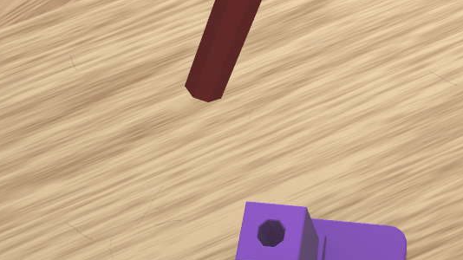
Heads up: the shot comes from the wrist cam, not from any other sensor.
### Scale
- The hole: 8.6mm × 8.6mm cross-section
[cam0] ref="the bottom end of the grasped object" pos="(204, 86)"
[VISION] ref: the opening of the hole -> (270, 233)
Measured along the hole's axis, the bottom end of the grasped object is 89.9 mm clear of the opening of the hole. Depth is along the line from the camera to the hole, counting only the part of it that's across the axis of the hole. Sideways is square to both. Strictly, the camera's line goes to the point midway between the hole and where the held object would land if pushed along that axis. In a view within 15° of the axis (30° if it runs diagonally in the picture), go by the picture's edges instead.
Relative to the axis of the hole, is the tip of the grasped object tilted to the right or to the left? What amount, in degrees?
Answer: left, 31°
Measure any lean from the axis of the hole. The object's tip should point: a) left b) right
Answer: b
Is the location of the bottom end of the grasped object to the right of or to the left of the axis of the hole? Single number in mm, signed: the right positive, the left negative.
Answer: 3.3
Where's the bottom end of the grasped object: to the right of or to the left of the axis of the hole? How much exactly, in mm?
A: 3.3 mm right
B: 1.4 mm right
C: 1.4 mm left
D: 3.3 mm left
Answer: A
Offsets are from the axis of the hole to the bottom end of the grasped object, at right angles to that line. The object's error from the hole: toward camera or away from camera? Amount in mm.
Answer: Away from camera, 4.9 mm.
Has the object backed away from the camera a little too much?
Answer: Yes
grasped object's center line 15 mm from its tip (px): (223, 37)
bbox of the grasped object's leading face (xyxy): [185, 72, 223, 101]
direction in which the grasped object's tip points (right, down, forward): [-0.41, 0.62, 0.67]
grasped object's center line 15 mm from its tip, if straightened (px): (185, 51)
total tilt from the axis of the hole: 31°
